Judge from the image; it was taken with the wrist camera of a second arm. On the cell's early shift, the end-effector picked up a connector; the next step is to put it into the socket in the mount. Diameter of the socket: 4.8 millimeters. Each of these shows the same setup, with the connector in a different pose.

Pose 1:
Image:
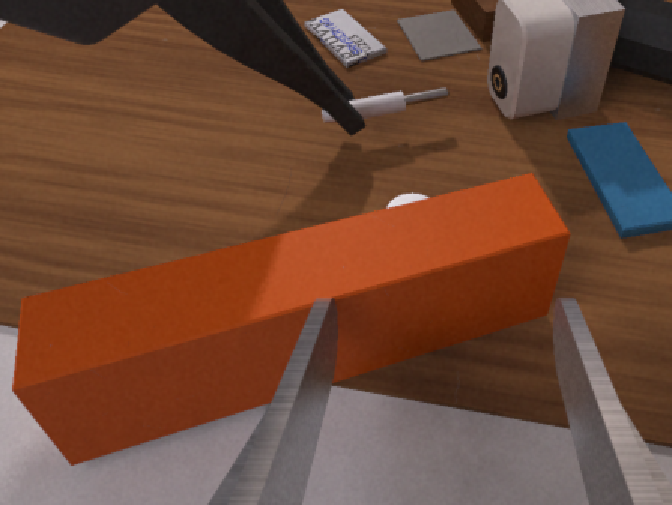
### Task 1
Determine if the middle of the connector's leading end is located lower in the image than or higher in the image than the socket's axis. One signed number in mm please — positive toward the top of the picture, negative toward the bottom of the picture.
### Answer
0

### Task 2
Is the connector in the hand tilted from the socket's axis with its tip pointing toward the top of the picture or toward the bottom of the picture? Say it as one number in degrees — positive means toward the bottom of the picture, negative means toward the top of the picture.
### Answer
0

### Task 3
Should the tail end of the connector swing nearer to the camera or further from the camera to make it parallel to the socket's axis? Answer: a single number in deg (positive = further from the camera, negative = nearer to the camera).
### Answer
0

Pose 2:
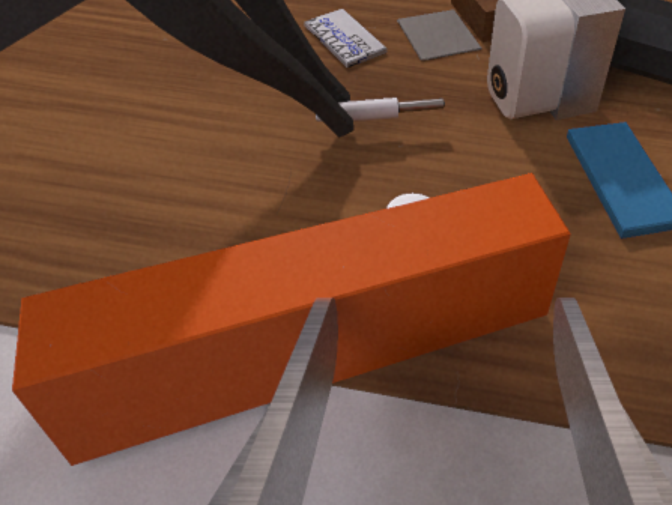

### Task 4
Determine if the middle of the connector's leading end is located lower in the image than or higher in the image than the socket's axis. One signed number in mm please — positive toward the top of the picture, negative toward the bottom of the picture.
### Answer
-4

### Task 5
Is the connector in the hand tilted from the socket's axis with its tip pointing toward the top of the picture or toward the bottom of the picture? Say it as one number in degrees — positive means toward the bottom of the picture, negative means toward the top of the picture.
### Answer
6

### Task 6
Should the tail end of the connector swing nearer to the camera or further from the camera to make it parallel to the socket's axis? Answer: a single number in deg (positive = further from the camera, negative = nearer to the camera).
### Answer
-8

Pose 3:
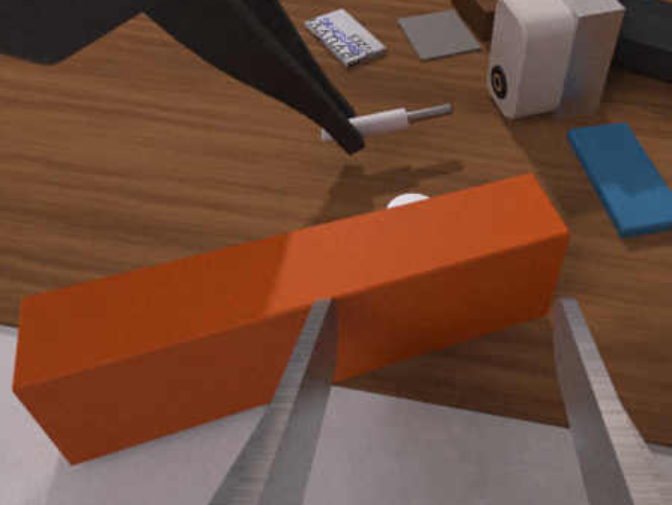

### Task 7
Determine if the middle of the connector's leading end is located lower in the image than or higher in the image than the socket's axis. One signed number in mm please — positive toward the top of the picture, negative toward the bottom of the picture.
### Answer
-7

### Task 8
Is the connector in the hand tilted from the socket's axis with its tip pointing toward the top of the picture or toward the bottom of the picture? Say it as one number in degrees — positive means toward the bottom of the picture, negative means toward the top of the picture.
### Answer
0

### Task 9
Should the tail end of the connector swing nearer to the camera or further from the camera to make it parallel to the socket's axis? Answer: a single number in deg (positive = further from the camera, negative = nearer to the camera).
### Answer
0
